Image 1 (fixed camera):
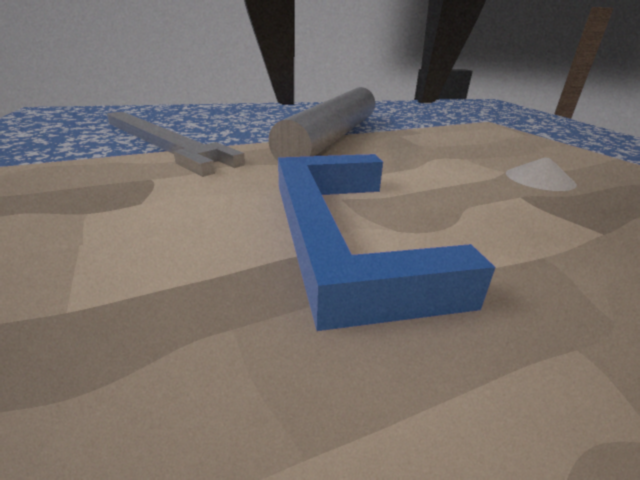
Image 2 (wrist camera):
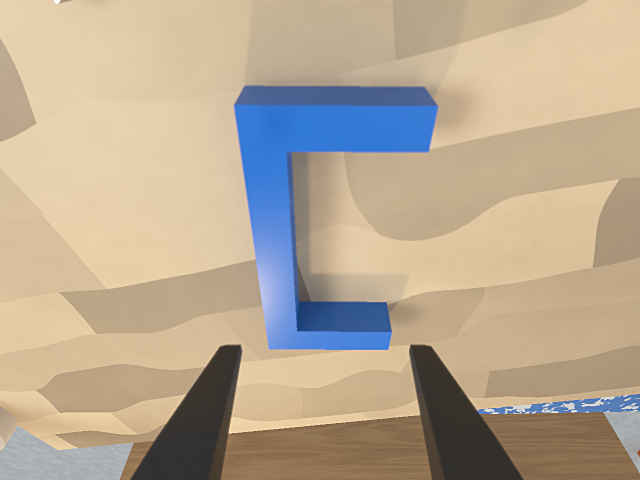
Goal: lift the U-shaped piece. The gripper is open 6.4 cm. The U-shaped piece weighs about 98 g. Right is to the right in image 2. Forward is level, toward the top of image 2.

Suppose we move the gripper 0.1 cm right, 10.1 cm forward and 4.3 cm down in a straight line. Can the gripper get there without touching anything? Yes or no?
Yes
